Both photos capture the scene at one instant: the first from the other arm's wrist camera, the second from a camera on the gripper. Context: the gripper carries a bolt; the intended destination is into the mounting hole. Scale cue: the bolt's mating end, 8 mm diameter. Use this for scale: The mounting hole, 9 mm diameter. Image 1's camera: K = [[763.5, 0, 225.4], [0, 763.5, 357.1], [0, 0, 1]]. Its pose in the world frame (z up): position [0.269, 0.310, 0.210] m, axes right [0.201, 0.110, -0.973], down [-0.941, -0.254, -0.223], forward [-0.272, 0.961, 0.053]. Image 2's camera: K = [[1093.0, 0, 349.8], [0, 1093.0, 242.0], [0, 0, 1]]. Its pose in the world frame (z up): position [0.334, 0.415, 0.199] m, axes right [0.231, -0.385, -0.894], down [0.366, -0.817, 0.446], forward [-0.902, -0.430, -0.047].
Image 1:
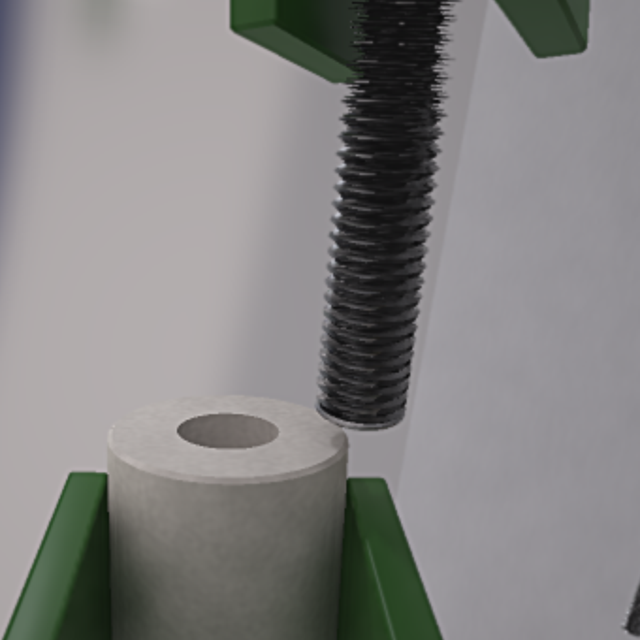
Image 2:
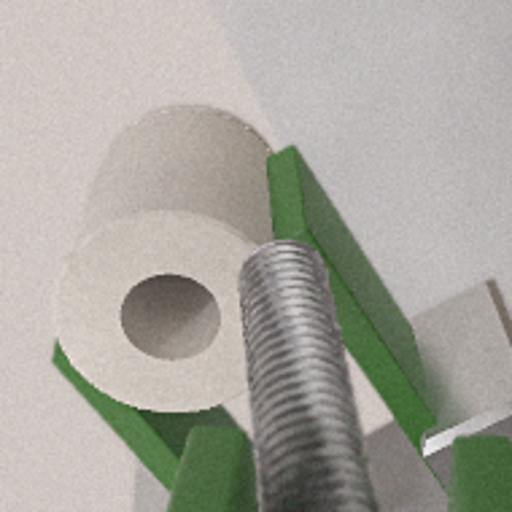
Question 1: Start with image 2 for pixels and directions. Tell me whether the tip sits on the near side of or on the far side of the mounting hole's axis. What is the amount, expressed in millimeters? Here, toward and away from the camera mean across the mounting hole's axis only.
near side, 6 mm
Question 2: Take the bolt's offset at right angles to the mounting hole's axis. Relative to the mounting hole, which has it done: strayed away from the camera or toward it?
toward
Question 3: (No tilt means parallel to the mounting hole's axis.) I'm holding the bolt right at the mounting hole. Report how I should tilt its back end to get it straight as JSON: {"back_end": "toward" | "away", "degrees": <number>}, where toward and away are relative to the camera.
{"back_end": "toward", "degrees": 6}
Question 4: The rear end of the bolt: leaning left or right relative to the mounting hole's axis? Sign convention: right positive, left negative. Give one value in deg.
5
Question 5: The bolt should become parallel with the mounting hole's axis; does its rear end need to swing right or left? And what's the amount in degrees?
left, 5°
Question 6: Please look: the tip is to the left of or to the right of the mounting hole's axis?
right
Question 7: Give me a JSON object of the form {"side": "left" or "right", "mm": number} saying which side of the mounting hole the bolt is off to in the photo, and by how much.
{"side": "right", "mm": 9}
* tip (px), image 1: (359,411)
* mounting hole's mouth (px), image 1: (228,430)
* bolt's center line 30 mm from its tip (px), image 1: (401,38)
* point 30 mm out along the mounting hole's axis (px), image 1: (234,68)
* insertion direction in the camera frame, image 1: [-0.02, 0.97, 0.26]
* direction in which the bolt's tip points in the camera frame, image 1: [-0.03, 0.92, 0.39]
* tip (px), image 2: (282,275)
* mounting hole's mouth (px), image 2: (170,318)
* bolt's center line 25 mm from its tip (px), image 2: (315,483)
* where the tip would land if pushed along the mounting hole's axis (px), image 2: (282,264)
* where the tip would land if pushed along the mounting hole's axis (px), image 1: (357,434)
